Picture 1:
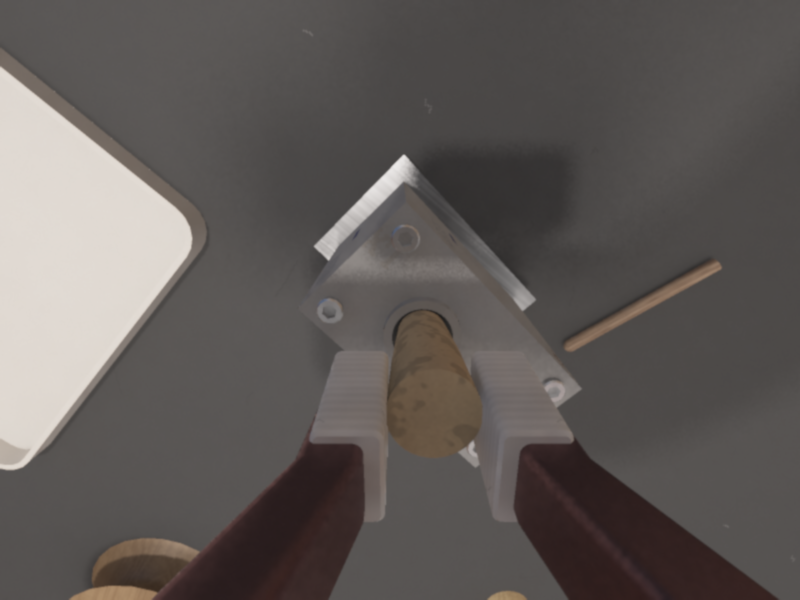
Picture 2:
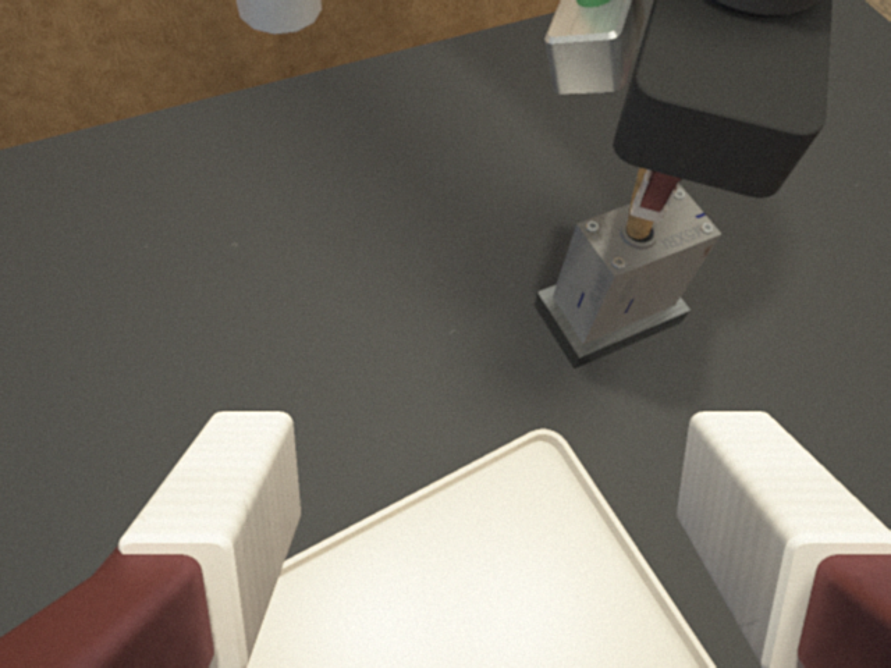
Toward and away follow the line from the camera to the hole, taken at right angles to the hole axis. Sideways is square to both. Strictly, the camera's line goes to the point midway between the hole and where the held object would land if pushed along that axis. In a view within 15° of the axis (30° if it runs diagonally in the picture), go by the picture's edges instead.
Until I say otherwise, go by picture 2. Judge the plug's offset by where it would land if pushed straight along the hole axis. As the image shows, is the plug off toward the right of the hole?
No
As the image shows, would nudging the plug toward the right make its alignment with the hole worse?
No
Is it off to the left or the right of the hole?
left
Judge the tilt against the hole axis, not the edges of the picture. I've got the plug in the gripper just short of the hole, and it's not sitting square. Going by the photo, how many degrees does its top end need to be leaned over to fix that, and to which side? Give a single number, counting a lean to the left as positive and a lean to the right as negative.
-6°
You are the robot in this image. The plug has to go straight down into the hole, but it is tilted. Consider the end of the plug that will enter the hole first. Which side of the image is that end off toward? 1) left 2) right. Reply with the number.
2
